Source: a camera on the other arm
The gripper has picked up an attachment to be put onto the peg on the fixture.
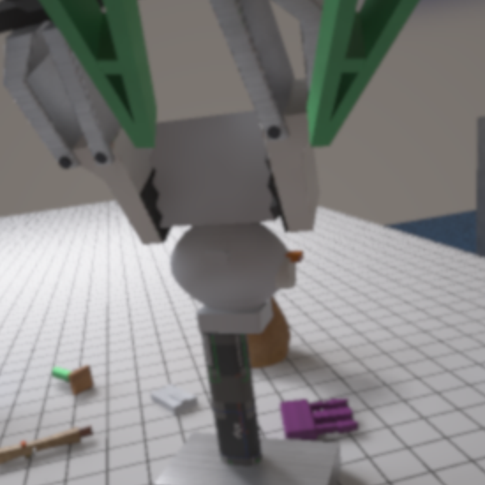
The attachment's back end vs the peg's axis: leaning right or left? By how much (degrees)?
1° right
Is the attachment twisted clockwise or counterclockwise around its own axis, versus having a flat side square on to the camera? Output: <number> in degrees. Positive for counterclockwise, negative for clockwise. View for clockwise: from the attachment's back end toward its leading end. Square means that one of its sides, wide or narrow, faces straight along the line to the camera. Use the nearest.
-20
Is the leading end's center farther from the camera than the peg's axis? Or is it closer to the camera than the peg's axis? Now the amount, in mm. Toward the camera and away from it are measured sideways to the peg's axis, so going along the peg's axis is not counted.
0.8 mm closer
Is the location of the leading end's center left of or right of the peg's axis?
right
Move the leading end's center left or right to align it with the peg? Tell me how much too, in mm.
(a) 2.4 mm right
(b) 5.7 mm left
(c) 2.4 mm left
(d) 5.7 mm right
b
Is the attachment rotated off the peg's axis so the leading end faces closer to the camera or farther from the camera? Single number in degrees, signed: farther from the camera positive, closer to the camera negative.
0
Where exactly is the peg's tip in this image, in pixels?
[223, 329]
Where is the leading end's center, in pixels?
[236, 324]
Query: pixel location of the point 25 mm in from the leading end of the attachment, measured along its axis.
[229, 266]
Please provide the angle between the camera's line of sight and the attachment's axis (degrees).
70
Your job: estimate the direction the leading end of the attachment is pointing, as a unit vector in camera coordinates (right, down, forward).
[0.11, 0.94, 0.31]
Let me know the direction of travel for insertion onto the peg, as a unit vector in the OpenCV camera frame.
[0.12, 0.94, 0.31]
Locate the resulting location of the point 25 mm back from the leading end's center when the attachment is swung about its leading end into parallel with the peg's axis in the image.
[228, 266]
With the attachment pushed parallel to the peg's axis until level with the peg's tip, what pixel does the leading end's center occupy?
[236, 328]
